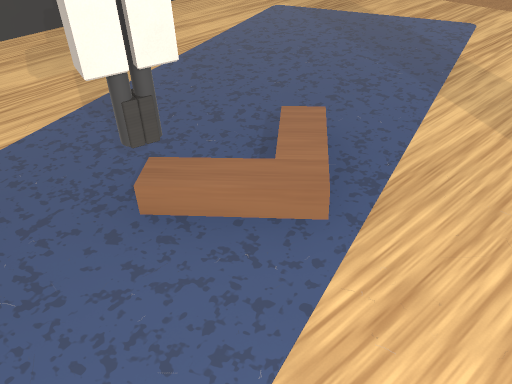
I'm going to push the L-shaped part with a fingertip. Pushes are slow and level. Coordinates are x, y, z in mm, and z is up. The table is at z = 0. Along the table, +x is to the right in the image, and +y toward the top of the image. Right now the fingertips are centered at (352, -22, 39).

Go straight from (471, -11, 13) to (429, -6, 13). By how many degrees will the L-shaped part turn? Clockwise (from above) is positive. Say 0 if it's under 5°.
0
